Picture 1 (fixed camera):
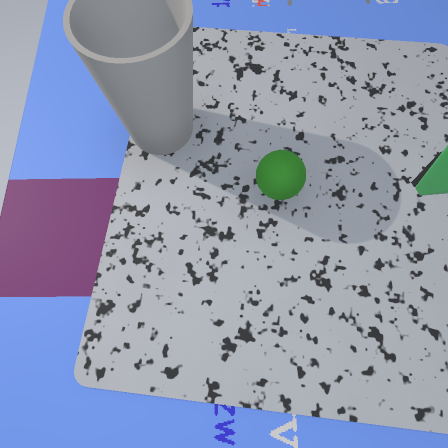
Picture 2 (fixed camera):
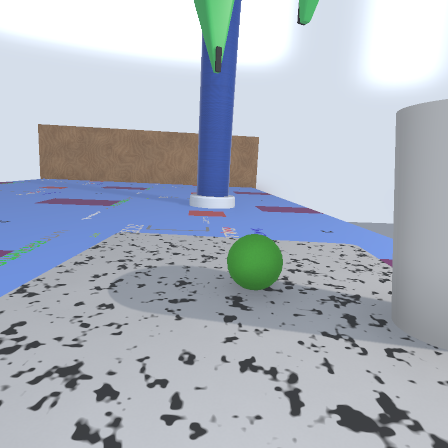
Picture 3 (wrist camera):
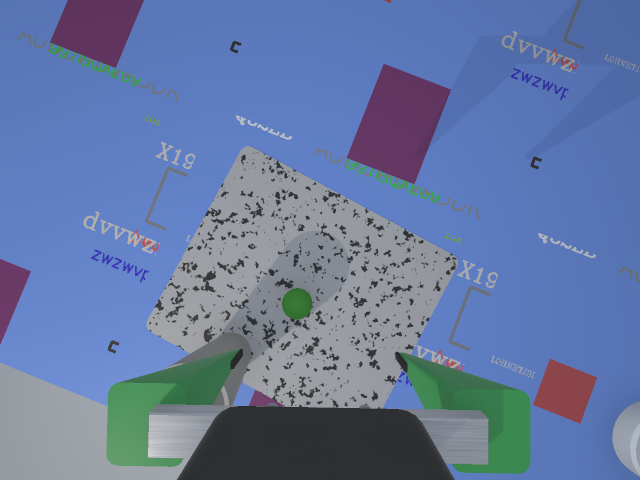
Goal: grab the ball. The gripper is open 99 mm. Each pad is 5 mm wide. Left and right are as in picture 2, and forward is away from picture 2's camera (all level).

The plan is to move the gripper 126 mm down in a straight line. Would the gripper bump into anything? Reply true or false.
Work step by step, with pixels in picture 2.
Path of the gripper's tip: (250, 53) to (239, 246)
Height above the table: 147 mm to 21 mm
Nothing is in the way.
Answer: false
